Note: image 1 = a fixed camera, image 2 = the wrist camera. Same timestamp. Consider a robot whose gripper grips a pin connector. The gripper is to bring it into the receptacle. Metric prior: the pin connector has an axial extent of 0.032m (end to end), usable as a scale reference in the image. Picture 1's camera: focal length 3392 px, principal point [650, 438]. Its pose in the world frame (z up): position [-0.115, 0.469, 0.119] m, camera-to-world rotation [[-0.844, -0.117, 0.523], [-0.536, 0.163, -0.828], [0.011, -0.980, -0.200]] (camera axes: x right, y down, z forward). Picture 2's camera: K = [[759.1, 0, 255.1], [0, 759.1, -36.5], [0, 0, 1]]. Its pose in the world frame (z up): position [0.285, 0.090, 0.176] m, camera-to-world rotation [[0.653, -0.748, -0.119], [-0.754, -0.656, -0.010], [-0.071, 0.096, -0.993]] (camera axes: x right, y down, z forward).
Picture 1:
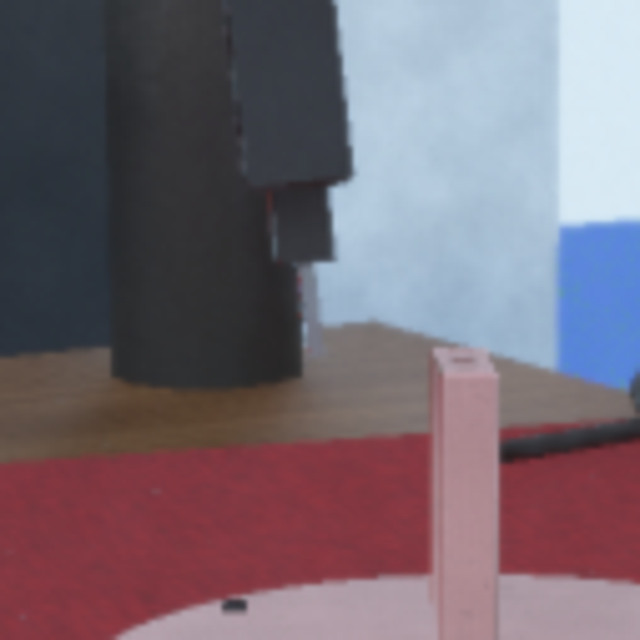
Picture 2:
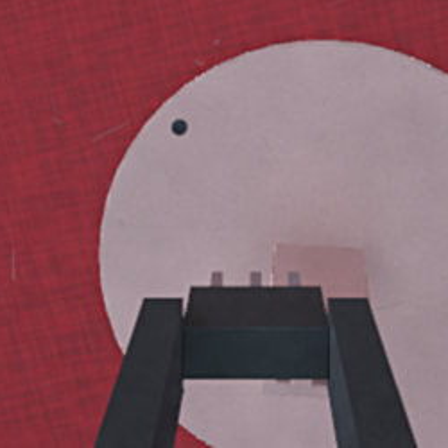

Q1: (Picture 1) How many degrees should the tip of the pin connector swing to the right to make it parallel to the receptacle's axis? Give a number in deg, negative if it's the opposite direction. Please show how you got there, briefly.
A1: Tip at [314, 350]
20 mm back along its center line: [300, 226]
If it were straight, that would be at [313, 226]
The difference has a component of 12.8 px to the left
At about 6.31 px/mm, that's 12.8 / 6.31 = 2.0 mm
Its back end leans asin(2.0 / 20) = 6° that way, so its tip points to the right
=> -6
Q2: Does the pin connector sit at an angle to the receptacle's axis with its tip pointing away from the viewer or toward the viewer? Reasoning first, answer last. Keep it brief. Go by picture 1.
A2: If it were straight, the pin connector would be seen about 80° from end-on
It's seen about 84° from end-on
Its back end leans 84 - 80 = 4° away from the viewer, so its tip points toward the viewer
=> Toward
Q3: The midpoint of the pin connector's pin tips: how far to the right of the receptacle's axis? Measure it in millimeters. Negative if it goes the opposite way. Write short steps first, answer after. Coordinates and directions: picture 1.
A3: Tip at [314, 350], receptacle at [464, 359]
Gap along the axis ≈ 4.5 mm
Pushed straight in, it lands at [314, 377]
Its miss has a component of 149.8 px to the left
Scale that way ≈ 6.15 px/mm
Offset = 149.8 / 6.15 = 24.4 mm
=> -24.4
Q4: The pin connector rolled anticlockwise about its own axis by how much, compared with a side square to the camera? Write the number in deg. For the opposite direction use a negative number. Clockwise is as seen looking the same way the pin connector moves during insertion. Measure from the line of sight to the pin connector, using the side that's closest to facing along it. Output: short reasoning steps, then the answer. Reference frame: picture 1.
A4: Across its tip, its midline runs from [307, 351] to [321, 349]
Square to the camera, that would run from [306, 351] to [321, 349]
So it's rolled about 2° anticlockwise
=> 2
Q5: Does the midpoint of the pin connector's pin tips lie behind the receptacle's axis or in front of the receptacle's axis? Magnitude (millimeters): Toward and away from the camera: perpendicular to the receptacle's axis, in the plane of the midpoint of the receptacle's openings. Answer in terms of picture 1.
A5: 15.8 mm in front
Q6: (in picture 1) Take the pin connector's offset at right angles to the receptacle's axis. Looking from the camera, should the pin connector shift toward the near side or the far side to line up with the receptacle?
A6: Far side
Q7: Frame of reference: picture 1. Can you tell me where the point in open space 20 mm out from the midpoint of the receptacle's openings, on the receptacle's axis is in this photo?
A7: [464, 240]
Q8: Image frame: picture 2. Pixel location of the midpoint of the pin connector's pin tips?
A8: [255, 276]
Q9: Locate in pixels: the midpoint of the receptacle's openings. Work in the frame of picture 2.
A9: [320, 379]
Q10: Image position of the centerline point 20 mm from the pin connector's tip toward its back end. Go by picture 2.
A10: [255, 321]
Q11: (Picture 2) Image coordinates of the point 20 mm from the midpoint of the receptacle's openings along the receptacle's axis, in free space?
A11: [322, 445]
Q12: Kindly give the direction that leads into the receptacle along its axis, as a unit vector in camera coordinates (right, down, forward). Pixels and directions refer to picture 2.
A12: [0.07, -0.10, 0.99]
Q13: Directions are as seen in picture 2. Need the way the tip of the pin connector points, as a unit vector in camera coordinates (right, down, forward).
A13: [0.00, 0.00, 1.00]
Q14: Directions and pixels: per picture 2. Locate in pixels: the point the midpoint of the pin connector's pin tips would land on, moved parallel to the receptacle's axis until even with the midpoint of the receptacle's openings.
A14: [257, 266]
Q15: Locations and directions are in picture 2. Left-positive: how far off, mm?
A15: 15.0 mm
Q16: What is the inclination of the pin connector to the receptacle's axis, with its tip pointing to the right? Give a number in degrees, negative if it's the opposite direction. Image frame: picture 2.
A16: -4
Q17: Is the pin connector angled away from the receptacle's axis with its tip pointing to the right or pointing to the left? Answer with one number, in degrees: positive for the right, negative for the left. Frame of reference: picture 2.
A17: -4
